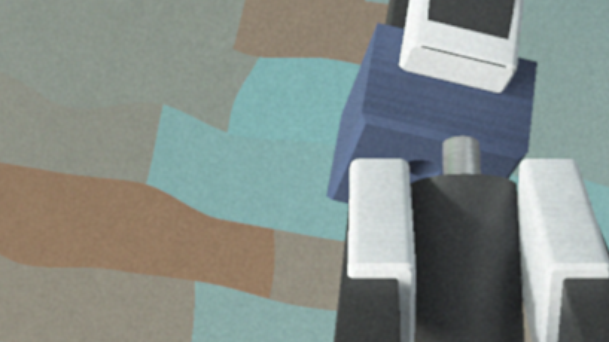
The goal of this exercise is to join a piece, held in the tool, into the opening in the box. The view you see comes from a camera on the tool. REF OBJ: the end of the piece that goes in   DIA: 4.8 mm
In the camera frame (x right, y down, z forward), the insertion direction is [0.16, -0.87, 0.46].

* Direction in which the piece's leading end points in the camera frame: [0.01, -0.93, 0.36]
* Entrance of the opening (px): (422, 168)
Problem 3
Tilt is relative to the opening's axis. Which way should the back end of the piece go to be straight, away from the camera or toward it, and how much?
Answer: Toward the camera, 7 degrees.
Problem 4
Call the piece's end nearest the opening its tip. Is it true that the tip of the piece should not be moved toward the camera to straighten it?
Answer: Yes
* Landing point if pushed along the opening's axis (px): (465, 108)
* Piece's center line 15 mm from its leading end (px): (464, 253)
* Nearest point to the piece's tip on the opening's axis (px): (418, 200)
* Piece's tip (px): (461, 143)
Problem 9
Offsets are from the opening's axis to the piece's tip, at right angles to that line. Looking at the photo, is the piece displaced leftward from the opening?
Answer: No
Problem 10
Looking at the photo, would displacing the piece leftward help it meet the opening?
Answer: Yes
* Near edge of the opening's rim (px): (423, 160)
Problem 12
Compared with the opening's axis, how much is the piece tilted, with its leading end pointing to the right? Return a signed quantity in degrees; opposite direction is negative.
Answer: -9
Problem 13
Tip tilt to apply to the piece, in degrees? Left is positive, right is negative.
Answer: -9°
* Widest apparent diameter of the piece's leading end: 37 px
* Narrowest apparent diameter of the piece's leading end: 14 px
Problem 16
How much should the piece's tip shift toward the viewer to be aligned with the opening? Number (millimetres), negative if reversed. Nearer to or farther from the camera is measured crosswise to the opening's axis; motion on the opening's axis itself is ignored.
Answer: -18.2
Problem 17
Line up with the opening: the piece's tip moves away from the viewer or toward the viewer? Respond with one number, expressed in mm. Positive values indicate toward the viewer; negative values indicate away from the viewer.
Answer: -18.2
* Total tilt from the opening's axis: 11°
